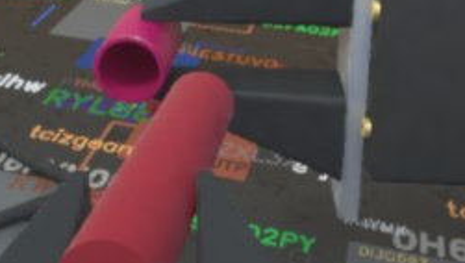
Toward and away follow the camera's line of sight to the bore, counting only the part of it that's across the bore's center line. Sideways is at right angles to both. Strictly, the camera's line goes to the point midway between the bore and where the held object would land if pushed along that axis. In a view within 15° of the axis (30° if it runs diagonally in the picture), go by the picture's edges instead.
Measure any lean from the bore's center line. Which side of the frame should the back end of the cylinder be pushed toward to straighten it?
Right
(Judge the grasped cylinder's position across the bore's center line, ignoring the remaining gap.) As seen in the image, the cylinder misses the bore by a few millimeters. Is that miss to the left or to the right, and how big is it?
To the right, 19.6 mm
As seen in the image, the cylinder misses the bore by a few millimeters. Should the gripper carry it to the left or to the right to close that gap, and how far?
To the left, 19.6 mm
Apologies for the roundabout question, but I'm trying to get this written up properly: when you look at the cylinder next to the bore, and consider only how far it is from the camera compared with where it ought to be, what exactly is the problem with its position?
It's too close to the camera
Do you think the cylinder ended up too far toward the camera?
Yes
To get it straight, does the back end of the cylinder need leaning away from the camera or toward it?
Away from the camera
